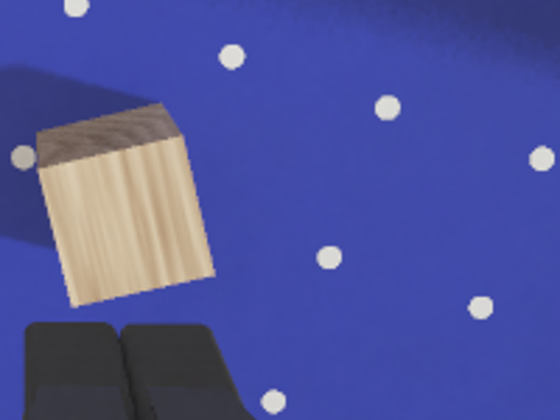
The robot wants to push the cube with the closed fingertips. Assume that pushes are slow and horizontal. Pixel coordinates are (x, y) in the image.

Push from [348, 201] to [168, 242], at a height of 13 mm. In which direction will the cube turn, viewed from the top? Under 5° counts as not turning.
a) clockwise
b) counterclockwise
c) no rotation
a
